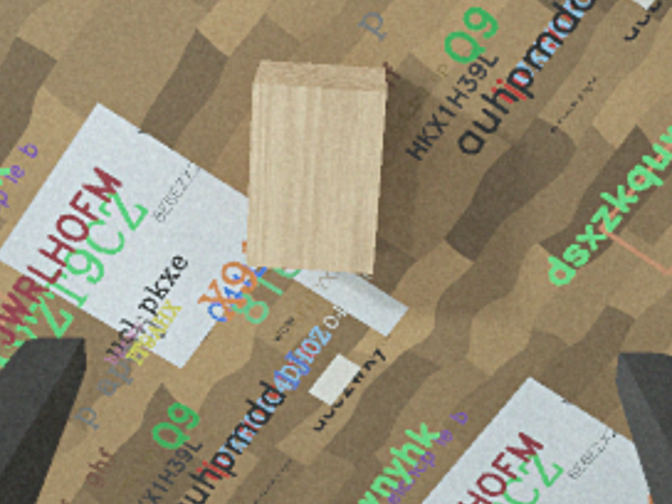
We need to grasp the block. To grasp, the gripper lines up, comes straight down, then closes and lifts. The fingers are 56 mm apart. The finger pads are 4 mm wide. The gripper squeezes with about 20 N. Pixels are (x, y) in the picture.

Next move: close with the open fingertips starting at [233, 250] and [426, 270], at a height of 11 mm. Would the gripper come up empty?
Yes.
